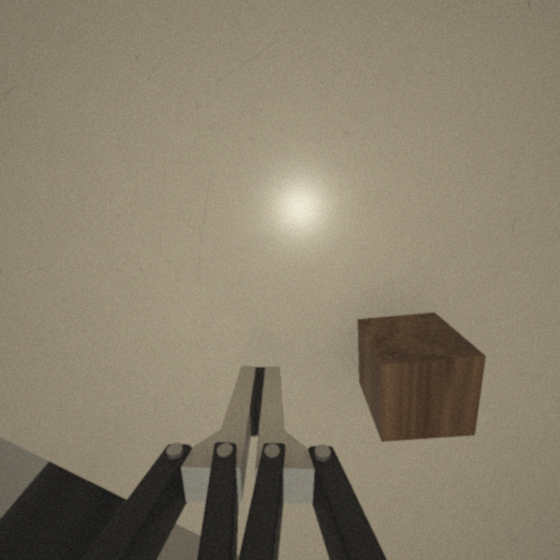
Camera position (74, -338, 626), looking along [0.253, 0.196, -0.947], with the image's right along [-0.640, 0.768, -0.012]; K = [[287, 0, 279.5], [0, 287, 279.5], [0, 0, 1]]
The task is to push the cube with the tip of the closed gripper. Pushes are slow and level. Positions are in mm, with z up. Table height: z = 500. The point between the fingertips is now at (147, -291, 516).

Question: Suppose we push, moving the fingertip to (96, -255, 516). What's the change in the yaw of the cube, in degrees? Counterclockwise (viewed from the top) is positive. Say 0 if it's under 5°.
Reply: -16
